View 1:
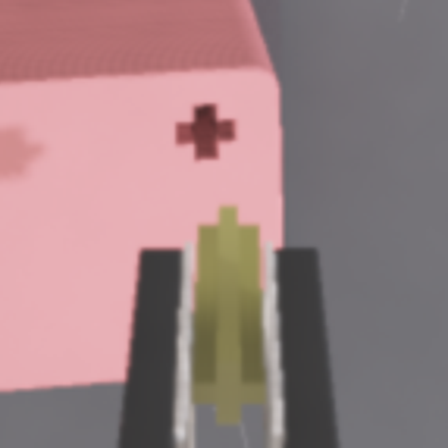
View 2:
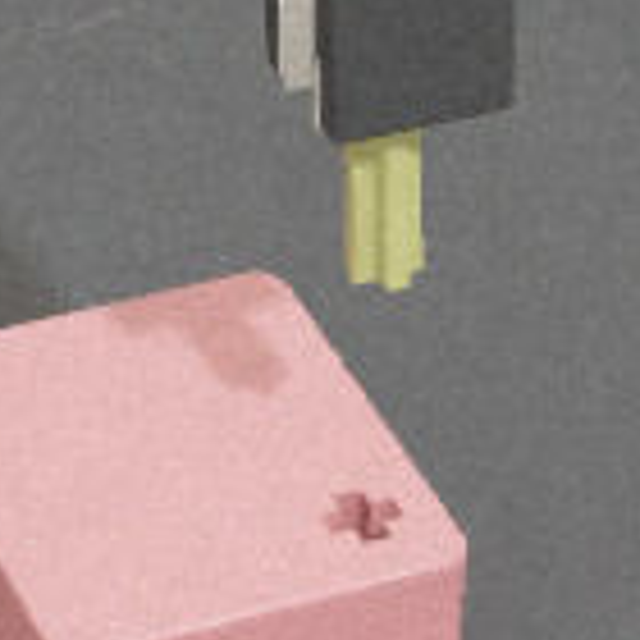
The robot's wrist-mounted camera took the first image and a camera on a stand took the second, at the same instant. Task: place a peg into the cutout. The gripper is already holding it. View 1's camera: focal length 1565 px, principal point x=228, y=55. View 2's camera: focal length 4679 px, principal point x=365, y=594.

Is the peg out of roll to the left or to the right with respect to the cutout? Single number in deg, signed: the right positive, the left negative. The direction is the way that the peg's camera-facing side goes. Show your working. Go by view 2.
Across its tip, its midline runs from x=350, y=279 to x=417, y=263
Matched to the cutout, that would run from x=351, y=279 to x=417, y=263
So it's rolled about 2° to the left
So: -2
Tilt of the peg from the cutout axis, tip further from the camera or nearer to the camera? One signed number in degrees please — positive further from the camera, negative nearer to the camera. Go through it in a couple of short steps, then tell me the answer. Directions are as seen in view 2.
If it were straight, the peg would be seen about 53° from end-on
It's seen about 58° from end-on
Its tail end leans 58 - 53 = 5° further from the camera, so its tip points nearer to the camera
So: -5
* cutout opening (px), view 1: x=206, y=132
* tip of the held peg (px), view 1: x=228, y=233
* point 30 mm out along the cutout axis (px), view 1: x=225, y=224
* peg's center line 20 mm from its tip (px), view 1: x=228, y=317
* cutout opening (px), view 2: x=362, y=516
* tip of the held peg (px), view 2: x=384, y=271
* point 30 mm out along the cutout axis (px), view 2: x=374, y=305
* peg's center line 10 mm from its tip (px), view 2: x=382, y=192
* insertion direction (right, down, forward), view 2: [-0.05, 0.76, 0.65]
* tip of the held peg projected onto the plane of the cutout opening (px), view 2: x=369, y=514
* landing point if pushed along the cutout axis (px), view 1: x=205, y=126
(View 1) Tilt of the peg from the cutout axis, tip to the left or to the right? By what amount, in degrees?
6 deg right
